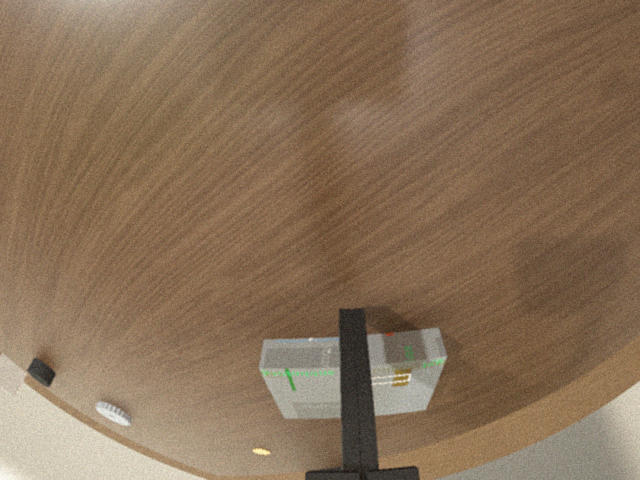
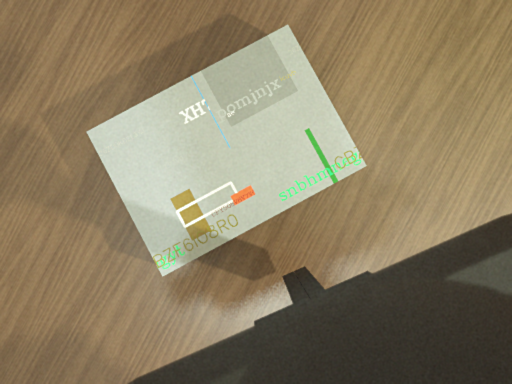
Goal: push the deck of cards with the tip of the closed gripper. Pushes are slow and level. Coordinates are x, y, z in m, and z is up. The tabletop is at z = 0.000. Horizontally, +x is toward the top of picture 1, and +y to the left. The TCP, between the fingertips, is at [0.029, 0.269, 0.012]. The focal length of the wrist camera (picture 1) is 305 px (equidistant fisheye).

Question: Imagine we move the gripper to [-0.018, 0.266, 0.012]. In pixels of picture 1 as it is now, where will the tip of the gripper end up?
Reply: [349, 369]

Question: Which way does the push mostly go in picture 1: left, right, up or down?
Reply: down

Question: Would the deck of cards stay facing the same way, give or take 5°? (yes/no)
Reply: yes
